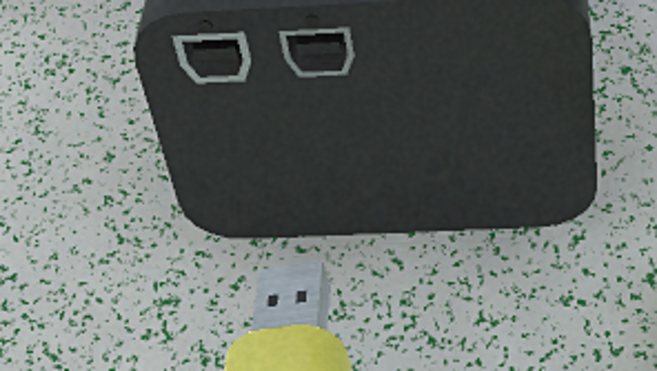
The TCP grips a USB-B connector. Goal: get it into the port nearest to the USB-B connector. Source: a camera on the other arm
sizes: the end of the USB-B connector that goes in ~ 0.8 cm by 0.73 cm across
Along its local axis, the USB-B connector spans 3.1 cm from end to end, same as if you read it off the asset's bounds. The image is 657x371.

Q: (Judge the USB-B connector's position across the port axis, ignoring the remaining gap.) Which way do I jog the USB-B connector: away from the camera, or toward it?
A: toward

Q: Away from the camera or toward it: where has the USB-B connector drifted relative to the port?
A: Away from it

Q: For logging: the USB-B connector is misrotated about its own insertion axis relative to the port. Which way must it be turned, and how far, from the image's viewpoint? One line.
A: clockwise 6 degrees

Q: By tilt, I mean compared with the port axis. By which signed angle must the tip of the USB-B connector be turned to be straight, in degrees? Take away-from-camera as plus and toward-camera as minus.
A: -9°

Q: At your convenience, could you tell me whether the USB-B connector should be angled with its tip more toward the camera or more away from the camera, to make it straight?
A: Toward

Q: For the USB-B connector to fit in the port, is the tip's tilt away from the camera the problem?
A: Yes
